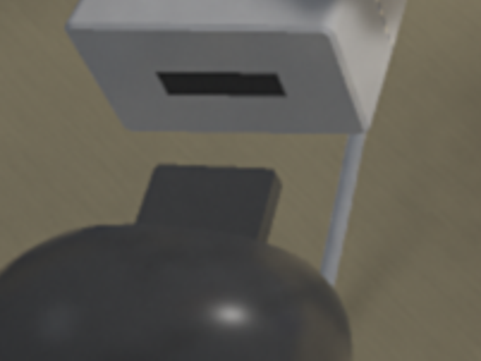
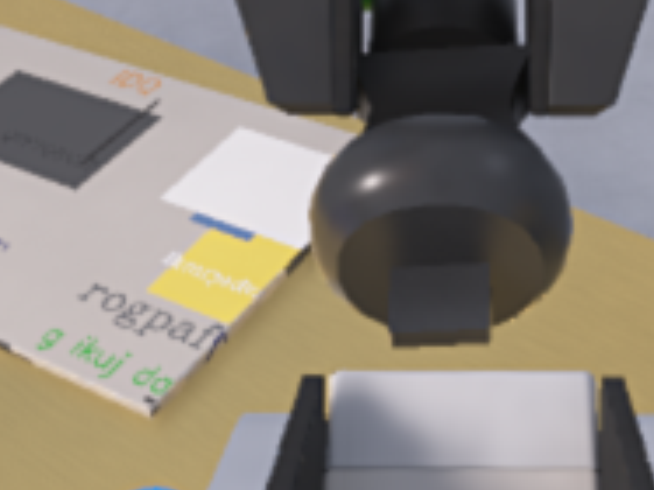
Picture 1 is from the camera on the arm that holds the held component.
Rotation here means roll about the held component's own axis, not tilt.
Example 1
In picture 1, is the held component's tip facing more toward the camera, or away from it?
Away
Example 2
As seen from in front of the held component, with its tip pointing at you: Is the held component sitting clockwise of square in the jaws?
No
